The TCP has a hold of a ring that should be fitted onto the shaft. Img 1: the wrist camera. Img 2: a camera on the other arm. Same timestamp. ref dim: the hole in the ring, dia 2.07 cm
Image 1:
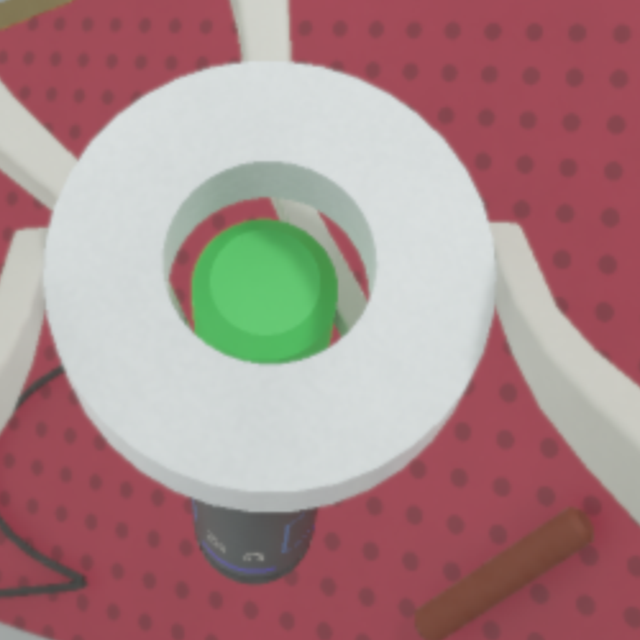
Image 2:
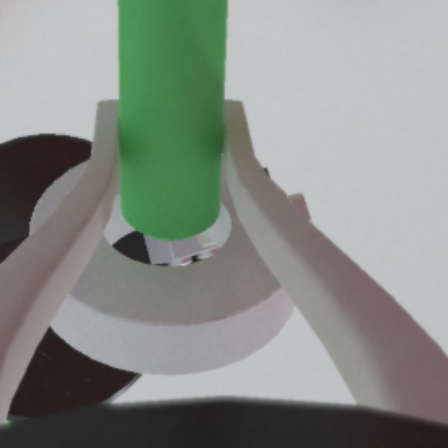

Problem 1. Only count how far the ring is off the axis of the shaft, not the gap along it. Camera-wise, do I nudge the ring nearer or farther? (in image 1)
farther
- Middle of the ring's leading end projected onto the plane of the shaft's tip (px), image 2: (166, 208)
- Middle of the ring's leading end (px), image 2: (166, 221)
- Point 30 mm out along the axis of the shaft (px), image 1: (270, 159)
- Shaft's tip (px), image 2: (170, 216)
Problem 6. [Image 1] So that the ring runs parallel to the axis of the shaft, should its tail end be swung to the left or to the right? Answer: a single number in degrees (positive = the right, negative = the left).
0
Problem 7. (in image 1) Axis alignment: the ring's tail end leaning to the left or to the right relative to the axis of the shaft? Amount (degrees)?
0°
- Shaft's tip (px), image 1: (265, 281)
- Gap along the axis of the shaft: 2.4 mm
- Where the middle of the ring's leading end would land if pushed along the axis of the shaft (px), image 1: (267, 299)
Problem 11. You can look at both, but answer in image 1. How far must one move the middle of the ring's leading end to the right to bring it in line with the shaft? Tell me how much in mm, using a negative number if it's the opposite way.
-0.4
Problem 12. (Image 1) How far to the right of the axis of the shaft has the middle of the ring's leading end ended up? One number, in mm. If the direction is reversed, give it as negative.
0.4
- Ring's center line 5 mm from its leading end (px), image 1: (269, 274)
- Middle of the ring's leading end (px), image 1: (268, 291)
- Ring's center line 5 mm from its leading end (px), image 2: (165, 246)
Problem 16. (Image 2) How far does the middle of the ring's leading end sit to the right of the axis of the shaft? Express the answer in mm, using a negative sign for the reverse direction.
-0.7
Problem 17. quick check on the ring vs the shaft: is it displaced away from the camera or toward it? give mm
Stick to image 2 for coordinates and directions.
away from the camera, 1.8 mm
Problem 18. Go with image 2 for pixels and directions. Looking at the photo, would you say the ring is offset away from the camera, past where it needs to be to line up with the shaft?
Yes
